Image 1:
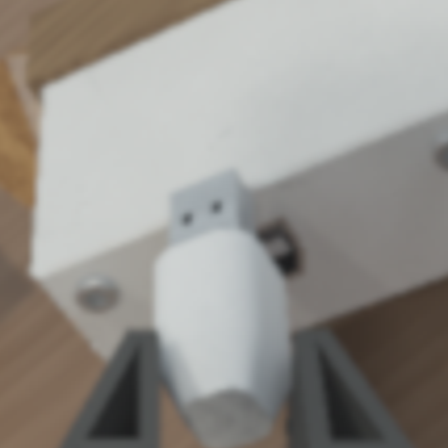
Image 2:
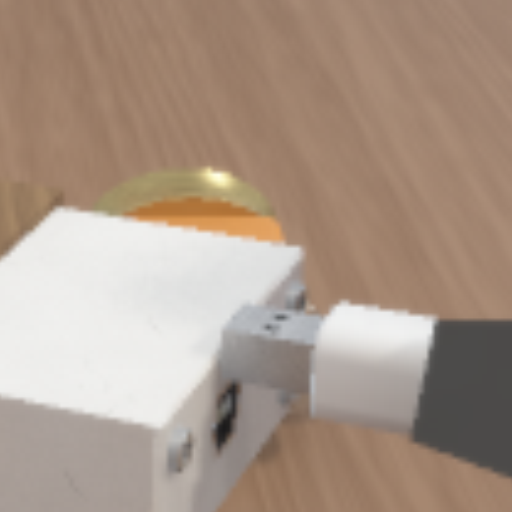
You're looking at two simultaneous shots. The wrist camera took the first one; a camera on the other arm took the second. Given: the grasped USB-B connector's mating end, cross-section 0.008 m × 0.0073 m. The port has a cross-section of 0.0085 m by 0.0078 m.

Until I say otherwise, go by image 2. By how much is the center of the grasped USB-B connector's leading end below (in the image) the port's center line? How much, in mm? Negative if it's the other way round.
-8.9
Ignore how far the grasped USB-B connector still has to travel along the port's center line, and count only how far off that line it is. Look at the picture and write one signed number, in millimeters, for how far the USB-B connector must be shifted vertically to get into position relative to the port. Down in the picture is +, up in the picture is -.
+8.9 mm
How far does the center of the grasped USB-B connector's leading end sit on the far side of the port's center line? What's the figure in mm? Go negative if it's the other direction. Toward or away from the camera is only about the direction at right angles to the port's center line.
-5.3
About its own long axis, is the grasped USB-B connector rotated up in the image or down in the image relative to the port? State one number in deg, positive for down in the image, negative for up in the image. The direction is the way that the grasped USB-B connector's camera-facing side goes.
0
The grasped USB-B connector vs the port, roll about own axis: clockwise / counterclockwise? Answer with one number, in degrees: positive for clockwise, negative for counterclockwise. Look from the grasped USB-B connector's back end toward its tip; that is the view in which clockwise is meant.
0
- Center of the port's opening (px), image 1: (261, 258)
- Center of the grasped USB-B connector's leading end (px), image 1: (216, 201)
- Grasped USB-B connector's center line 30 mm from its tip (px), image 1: (225, 404)
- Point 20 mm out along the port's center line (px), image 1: (271, 388)
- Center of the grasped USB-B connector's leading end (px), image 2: (229, 342)
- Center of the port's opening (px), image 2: (226, 415)
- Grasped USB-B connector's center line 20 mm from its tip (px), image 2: (389, 371)
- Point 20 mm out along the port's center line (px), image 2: (382, 446)
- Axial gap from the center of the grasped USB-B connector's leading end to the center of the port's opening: 0.2 mm
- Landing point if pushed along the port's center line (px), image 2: (228, 342)
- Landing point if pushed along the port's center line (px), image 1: (216, 200)
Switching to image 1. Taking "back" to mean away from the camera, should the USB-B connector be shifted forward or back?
back
